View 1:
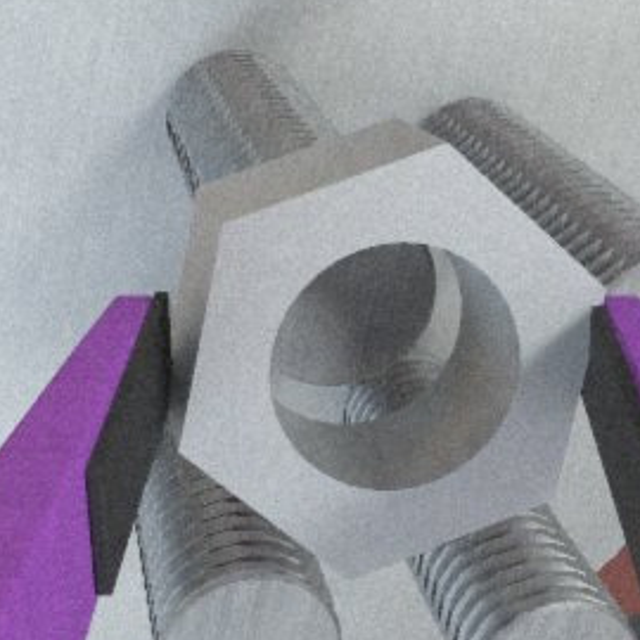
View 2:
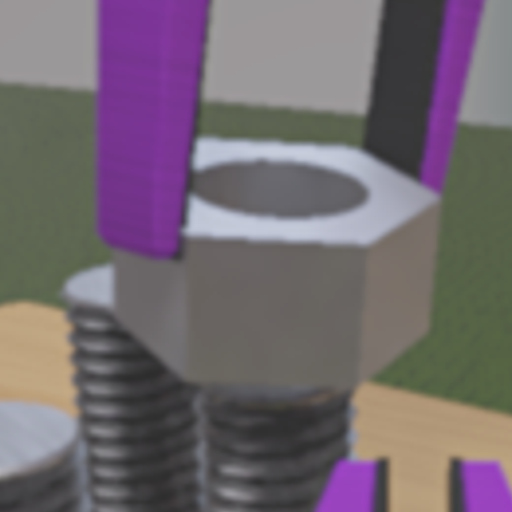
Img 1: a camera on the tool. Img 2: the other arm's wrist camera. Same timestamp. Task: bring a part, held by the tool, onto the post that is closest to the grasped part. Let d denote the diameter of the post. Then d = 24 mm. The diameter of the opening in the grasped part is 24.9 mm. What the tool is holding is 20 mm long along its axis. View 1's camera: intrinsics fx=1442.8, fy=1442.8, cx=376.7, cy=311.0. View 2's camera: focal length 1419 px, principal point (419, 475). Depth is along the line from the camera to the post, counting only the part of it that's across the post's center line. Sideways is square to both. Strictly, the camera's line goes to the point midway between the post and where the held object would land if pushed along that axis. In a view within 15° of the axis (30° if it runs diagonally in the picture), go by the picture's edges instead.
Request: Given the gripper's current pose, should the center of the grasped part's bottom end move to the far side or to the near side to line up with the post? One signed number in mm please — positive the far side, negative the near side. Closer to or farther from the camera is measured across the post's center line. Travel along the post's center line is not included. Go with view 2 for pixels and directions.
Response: 0.0
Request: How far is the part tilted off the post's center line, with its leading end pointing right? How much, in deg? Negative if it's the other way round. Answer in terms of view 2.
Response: -4
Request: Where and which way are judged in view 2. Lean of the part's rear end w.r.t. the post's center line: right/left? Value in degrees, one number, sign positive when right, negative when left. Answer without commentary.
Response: 4
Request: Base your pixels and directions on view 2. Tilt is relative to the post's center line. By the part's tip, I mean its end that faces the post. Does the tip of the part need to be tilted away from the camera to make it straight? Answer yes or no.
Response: no
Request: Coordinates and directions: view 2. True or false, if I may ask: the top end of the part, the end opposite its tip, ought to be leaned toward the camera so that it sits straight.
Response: False
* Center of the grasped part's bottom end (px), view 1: (352, 315)
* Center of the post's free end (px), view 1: (340, 295)
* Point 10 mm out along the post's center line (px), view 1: (359, 327)
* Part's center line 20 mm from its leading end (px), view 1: (396, 367)
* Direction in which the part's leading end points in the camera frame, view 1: [-0.23, -0.25, 0.94]
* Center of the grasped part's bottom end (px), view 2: (272, 326)
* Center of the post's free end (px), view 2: (274, 368)
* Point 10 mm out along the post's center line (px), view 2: (271, 301)
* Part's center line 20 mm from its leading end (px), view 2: (278, 190)
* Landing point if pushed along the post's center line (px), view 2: (274, 368)
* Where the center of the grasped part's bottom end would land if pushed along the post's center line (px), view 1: (340, 295)
